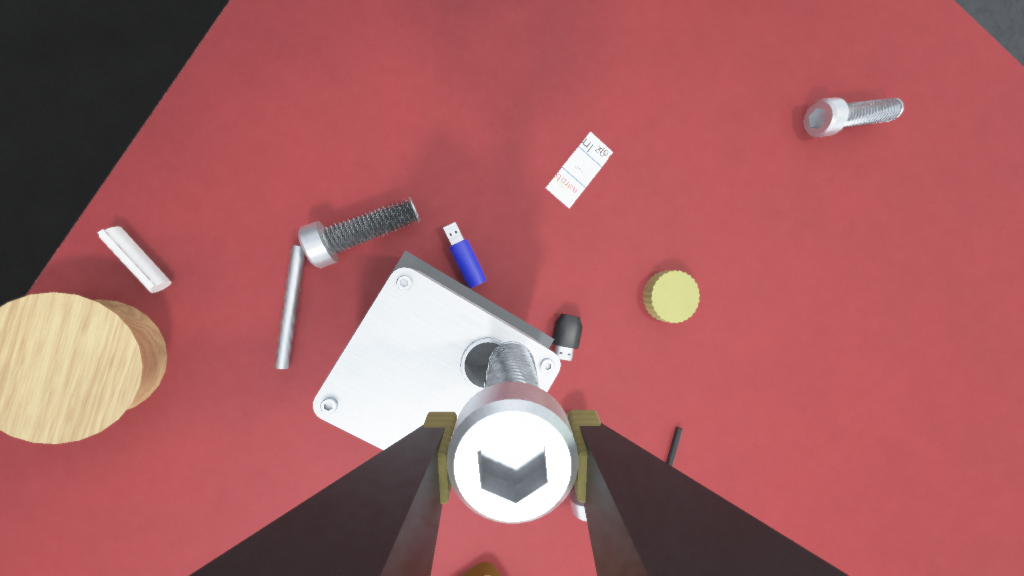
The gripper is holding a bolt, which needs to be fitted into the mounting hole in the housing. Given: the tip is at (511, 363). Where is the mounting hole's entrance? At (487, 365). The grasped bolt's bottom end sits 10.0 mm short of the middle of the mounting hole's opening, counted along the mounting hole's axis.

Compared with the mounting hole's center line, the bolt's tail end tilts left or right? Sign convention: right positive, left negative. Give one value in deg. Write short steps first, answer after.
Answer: Tip at (511, 363)
50 mm back along its center line: (512, 432)
If it were straight, that would be at (549, 412)
The difference has a component of 36.6 px left
At about 4.49 px/mm, that's 36.6 / 4.49 = 8.2 mm
Its tail end leans asin(8.2 / 50) = 9° that way, so its tip points right
Final answer: -9

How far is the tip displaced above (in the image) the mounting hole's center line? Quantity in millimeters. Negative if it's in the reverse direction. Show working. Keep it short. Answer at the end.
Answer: Tip at (511, 363), mounting hole at (487, 365)
Gap along the axis ≈ 10.0 mm
Pushed straight in, it lands at (507, 357)
Its miss has a component of 7.3 px toward the top of the picture
Scale that way ≈ 2.7 px/mm
Offset = 7.3 / 2.7 = 2.7 mm
Final answer: 2.7

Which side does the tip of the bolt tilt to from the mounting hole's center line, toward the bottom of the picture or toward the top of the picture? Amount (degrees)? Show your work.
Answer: Tip at (511, 363)
50 mm back along its center line: (512, 432)
If it were straight, that would be at (549, 412)
The difference has a component of 19.1 px toward the bottom of the picture
At about 4.54 px/mm, that's 19.1 / 4.54 = 4.2 mm
Its tail end leans asin(4.2 / 50) = 5° that way, so its tip points toward the top of the picture
Final answer: up, 5 degrees

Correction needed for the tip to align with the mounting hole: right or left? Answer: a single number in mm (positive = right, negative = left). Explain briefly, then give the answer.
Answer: Tip at (511, 363), mounting hole at (487, 365)
Gap along the axis ≈ 10.0 mm
Pushed straight in, it lands at (507, 357)
Its miss has a component of 19.6 px right
Scale that way ≈ 2.7 px/mm
Offset = 19.6 / 2.7 = 7.3 mm
Final answer: -7.3

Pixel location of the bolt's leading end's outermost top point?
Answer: (511, 342)

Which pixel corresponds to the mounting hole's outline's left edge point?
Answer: (464, 366)

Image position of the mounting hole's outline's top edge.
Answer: (487, 342)

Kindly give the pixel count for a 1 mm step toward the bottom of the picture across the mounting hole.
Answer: 2.7

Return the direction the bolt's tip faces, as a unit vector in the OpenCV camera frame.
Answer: [0.00, -0.11, 0.99]

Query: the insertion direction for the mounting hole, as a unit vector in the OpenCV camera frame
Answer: [-0.17, -0.03, 0.99]

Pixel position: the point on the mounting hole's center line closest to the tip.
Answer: (490, 371)

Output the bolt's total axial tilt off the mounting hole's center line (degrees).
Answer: 11 degrees
